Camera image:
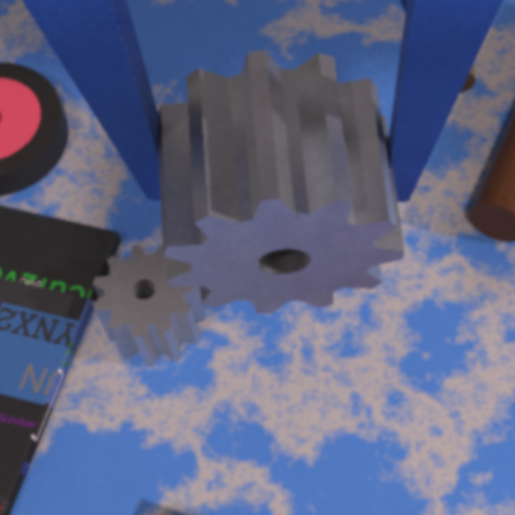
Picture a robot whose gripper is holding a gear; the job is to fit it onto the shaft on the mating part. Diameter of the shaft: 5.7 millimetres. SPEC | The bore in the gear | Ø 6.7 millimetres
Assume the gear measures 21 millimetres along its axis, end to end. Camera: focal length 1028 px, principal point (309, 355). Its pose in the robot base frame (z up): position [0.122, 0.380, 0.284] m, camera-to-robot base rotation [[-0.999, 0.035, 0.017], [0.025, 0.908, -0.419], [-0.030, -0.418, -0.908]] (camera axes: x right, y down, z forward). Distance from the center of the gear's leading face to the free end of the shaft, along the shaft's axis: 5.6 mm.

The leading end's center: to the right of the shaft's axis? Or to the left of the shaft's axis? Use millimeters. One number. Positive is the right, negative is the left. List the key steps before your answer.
Leading end at (271, 124), shaft at (454, 82)
Gap along the axis ≈ 5.6 mm
Pushed straight on, it lands at (270, 88)
Its miss has a component of 183.7 px to the left
Scale that way ≈ 7.35 px/mm
Offset = 183.7 / 7.35 = 25.0 mm
Final answer: -25.0
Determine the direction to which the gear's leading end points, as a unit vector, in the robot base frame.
[0.07, -1.00, 0.04]
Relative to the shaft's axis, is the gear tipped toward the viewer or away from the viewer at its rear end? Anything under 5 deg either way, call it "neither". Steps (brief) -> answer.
If it were straight, the gear would be seen about 58° from end-on
It's seen about 55° from end-on
Its rear end leans 58 - 55 = 3° toward the viewer, so its leading end points away from the viewer
Final answer: neither
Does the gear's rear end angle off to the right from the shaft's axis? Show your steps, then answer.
Leading end at (271, 124)
20 mm back along its center line: (283, 256)
If it were straight, that would be at (273, 261)
The difference has a component of 10.8 px to the right
At about 7.8 px/mm, that's 10.8 / 7.8 = 1.4 mm
Its rear end leans asin(1.4 / 20) = 4° that way, so its leading end points to the left
Final answer: yes
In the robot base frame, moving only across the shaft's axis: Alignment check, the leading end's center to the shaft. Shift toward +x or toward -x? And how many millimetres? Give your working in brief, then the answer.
Move to the right ≈ 25.0 mm, along [-1.00, 0.01, 0.05]
Move away from the viewer ≈ 1.6 mm, along [-0.05, -0.10, -0.99]
x: 25.0 × -1.0 + 1.6 × -0.05 = -25.1 mm
Final answer: -x, 25.1 mm
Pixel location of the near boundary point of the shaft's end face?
(455, 70)
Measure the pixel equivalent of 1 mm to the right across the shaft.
7.4
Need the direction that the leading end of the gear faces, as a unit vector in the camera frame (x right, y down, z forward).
[-0.09, -0.92, 0.38]
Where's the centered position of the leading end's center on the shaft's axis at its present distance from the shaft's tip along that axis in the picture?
(457, 118)
